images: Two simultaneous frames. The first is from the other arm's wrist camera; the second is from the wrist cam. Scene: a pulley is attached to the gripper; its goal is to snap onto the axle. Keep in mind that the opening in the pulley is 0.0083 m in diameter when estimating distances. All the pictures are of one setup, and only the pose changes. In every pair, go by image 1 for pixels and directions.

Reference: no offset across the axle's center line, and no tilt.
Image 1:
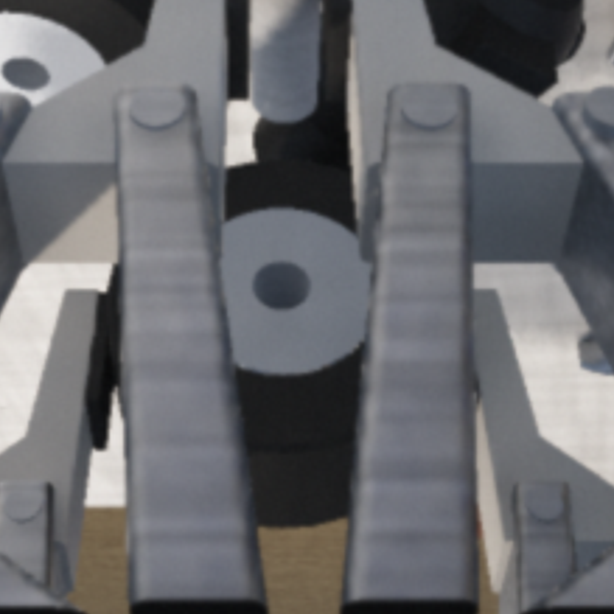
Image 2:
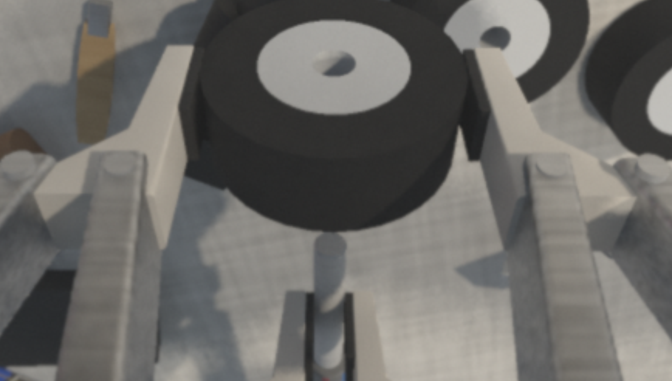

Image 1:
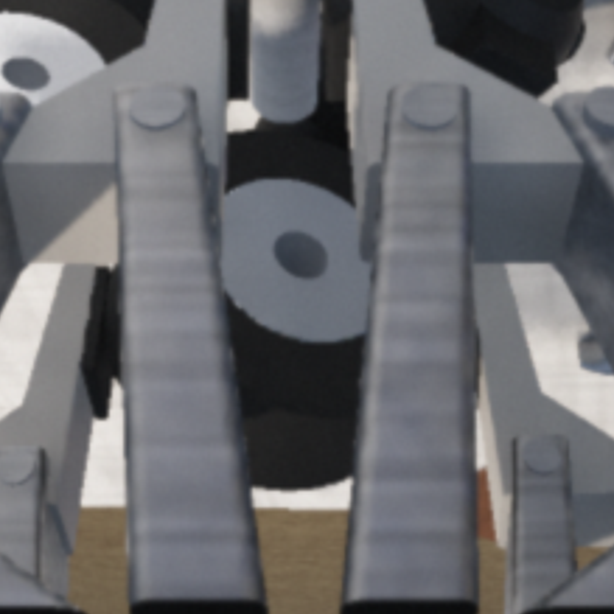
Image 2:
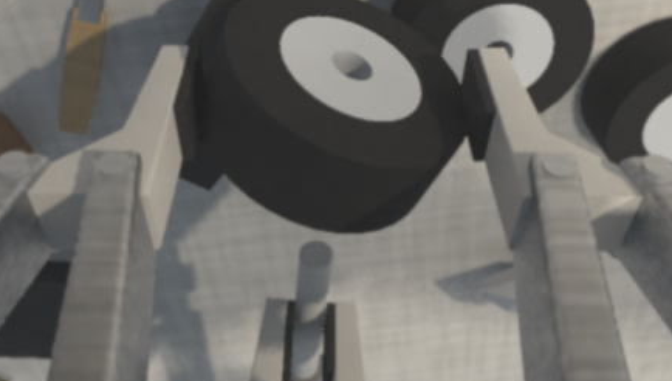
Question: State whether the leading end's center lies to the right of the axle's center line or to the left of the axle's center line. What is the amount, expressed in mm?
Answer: right, 2.7 mm

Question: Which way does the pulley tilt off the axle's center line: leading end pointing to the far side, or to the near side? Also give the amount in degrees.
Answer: far side, 1 degree

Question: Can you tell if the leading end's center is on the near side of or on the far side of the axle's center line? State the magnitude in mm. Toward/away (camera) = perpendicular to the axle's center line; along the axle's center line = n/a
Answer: far side, 4.3 mm
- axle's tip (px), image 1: (283, 102)
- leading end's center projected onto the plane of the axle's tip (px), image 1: (306, 79)

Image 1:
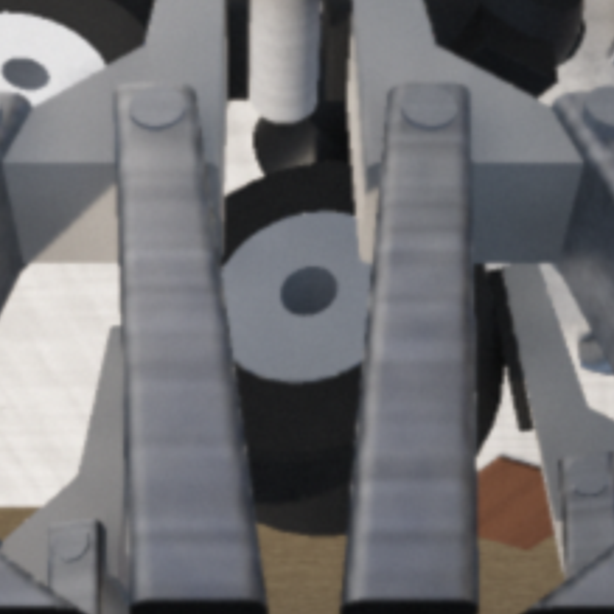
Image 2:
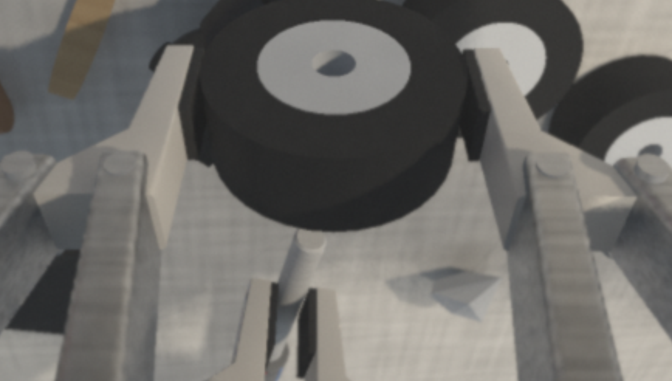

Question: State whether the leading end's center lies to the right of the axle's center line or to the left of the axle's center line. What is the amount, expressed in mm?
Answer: right, 3.8 mm

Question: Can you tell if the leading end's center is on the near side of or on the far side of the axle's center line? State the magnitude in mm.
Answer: near side, 1.3 mm
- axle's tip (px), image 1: (283, 102)
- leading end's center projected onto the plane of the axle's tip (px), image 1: (314, 111)

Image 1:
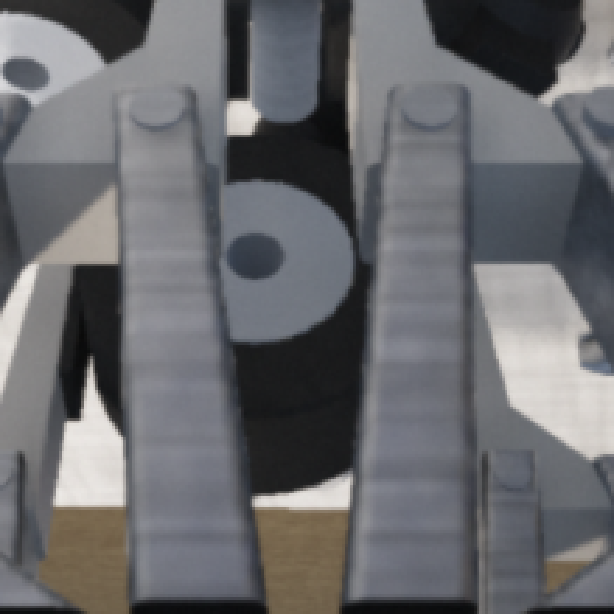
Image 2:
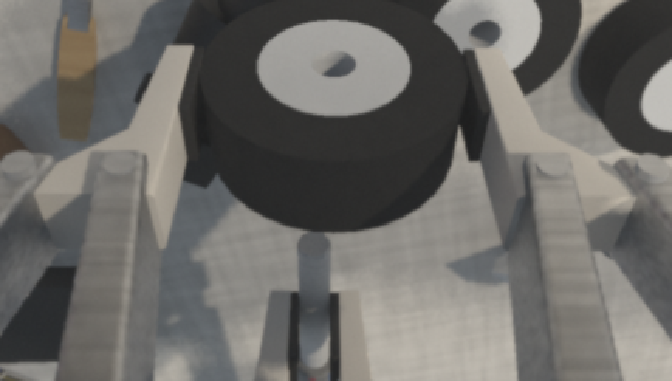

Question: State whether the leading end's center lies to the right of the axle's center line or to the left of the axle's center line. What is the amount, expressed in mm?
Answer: left, 3.8 mm

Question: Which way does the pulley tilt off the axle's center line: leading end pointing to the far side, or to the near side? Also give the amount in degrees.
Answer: 0 degrees

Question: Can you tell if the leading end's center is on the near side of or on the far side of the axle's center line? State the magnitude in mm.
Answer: far side, 2.8 mm
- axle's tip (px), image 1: (283, 102)
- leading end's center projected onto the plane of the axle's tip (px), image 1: (253, 87)
